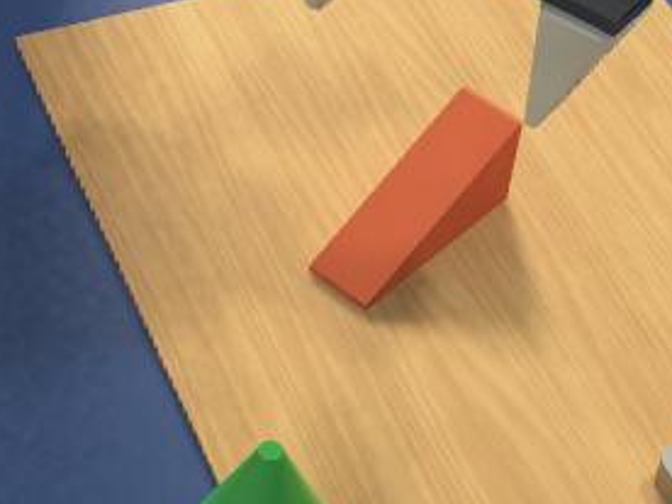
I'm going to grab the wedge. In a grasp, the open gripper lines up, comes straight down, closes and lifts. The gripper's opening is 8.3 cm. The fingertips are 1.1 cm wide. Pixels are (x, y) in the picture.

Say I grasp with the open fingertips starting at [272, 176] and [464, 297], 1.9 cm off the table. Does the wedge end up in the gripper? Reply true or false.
false
